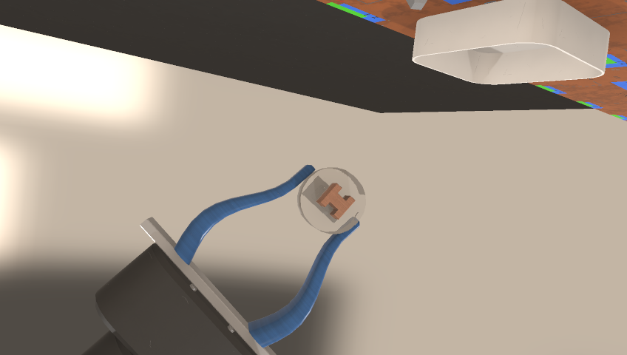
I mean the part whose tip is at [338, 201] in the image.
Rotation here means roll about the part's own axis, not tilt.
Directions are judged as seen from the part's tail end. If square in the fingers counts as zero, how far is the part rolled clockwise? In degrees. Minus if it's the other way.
7
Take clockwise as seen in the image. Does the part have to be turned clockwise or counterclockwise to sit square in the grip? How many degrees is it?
7° clockwise
